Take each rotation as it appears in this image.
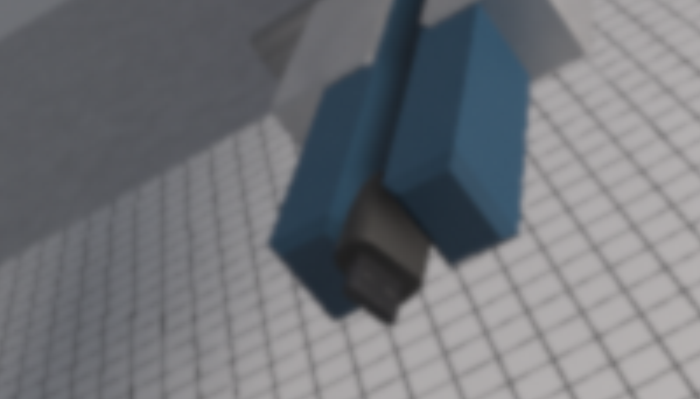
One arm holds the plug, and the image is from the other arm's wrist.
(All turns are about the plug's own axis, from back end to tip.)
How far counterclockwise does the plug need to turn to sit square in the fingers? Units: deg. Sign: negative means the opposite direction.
-15
